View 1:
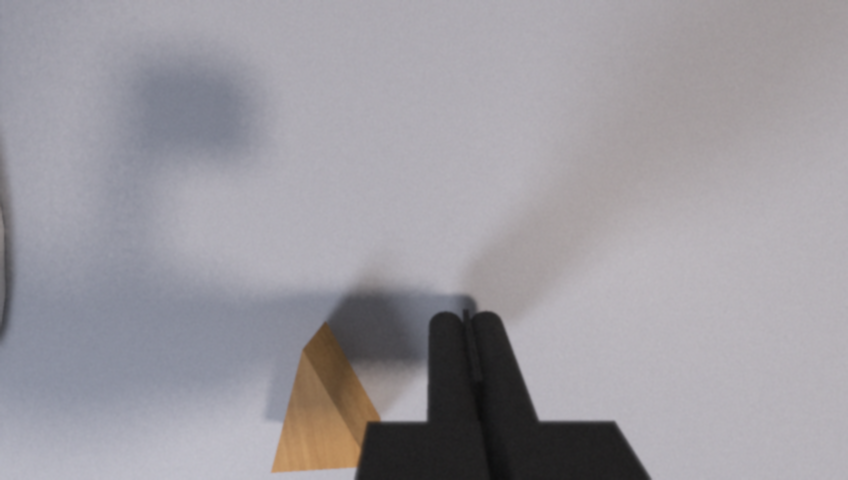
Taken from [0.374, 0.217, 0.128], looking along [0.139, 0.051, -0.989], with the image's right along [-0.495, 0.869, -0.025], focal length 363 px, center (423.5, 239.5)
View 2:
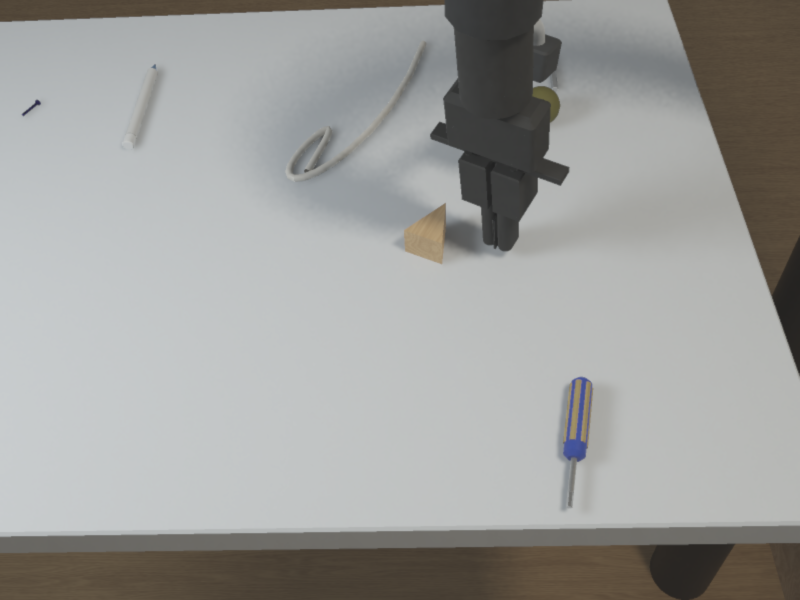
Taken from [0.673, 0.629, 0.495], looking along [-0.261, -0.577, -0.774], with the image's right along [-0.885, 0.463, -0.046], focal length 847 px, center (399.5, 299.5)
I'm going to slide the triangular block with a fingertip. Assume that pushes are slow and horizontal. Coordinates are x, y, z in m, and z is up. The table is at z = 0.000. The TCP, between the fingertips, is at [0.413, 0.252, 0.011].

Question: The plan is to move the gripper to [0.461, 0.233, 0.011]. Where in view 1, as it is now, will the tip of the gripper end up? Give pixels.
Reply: [350, 423]

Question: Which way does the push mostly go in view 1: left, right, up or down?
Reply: left

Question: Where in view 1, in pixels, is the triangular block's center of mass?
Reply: [325, 408]

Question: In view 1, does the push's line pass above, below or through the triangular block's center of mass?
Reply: Below it

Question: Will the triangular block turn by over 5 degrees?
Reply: Yes.
